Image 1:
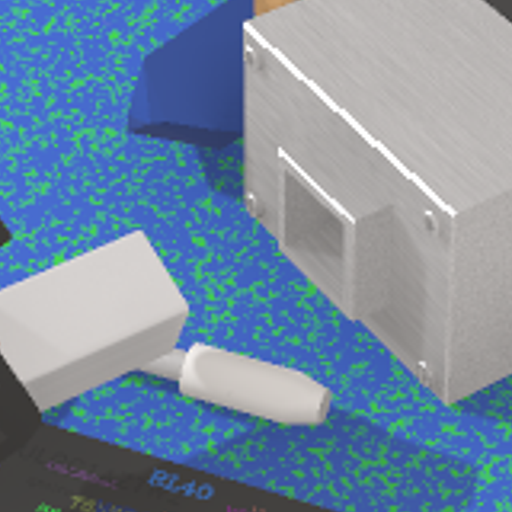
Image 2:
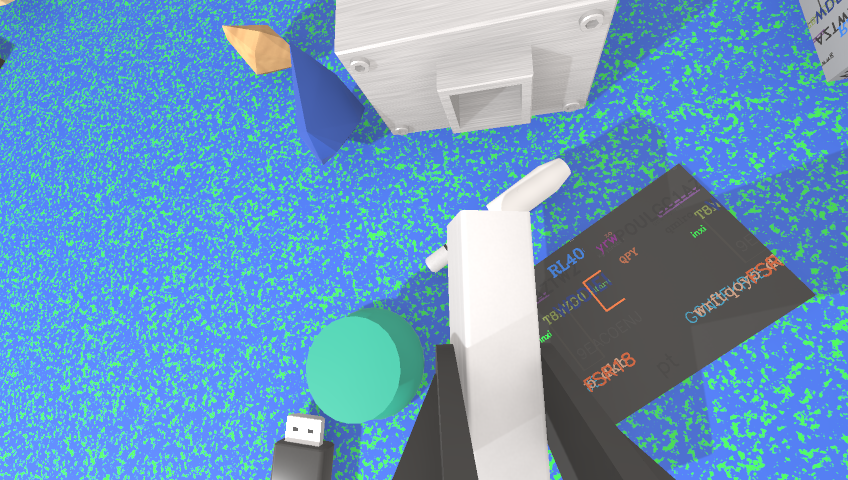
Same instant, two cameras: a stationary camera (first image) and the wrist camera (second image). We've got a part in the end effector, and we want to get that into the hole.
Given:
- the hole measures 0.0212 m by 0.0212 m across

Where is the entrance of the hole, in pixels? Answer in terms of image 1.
x=314, y=235
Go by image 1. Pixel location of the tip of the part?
x=155, y=291
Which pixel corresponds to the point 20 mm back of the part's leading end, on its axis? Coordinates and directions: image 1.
x=69, y=329
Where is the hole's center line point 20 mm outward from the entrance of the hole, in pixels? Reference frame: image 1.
x=232, y=272
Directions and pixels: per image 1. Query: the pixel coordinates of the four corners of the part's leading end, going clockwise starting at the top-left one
x=139, y=227, x=190, y=308, x=171, y=354, x=122, y=275
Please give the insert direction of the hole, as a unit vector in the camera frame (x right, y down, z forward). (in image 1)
[0.83, -0.33, 0.46]
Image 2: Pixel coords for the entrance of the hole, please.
x=487, y=108
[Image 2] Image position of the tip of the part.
x=485, y=219
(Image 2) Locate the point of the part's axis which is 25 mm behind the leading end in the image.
x=490, y=305
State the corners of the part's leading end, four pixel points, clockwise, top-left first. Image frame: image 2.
x=460, y=209, x=531, y=211, x=505, y=228, x=445, y=227
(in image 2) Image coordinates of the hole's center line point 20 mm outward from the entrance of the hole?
x=491, y=167
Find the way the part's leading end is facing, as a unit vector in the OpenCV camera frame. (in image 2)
[-0.02, -0.98, 0.20]
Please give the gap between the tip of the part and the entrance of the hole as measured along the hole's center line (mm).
36.8
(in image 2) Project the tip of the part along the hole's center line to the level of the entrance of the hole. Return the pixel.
x=479, y=107
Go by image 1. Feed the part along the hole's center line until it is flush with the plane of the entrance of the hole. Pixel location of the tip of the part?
x=307, y=223
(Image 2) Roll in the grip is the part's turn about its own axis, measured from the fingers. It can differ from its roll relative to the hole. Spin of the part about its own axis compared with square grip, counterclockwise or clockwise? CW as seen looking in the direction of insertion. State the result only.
Clockwise
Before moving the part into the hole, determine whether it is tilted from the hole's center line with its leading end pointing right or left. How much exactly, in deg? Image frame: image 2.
0 deg
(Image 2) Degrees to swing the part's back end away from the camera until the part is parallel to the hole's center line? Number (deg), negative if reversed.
0
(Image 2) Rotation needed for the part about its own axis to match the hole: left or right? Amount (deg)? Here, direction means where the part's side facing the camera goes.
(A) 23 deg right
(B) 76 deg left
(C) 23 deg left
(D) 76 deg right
C
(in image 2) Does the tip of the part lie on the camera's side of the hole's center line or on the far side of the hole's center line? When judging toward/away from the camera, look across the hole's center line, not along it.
Camera's side
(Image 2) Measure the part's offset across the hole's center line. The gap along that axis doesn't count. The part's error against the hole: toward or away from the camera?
Toward
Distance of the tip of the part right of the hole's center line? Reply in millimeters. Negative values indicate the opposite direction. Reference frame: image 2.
-2.5
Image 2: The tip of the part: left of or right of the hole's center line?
Left
